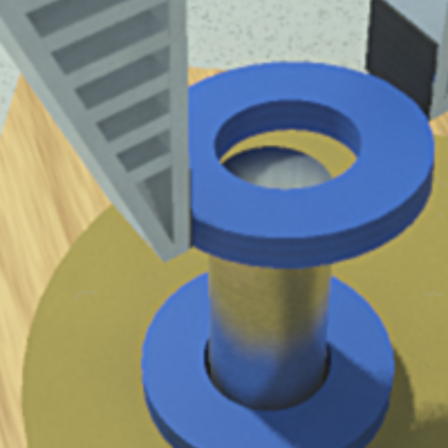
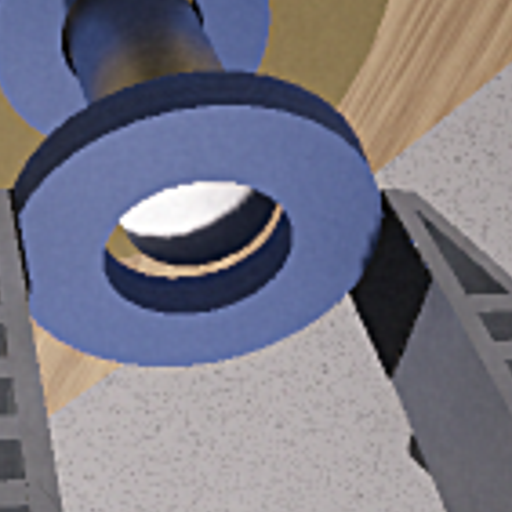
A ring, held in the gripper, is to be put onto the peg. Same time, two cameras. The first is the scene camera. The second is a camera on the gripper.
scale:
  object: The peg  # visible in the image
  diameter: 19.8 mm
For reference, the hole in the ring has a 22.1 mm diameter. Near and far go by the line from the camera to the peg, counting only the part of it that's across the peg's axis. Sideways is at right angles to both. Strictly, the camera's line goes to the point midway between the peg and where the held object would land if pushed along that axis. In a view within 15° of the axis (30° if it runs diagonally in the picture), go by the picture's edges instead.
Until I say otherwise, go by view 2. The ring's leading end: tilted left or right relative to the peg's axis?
Right

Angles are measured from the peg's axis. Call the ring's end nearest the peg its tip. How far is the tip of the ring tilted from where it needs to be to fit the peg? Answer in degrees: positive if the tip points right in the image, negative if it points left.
+6°

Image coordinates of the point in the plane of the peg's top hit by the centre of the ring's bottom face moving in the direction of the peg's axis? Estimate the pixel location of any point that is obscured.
(184, 197)

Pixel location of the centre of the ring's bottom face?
(190, 214)

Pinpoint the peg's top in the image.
(201, 203)

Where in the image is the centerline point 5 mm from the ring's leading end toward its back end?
(197, 246)

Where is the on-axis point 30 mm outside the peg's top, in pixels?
(268, 384)

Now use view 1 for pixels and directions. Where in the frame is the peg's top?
(271, 191)

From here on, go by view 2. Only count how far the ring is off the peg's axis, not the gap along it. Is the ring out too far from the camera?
No

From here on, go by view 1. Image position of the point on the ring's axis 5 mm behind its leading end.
(287, 147)

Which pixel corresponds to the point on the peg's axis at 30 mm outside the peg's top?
(275, 45)

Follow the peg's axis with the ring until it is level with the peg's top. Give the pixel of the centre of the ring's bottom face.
(288, 189)

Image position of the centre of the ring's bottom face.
(288, 173)

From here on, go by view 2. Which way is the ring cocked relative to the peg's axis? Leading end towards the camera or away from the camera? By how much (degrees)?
Towards, 6°

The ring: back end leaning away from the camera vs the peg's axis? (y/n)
Yes

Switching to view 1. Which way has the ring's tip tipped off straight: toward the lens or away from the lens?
Toward the lens, by 8°.
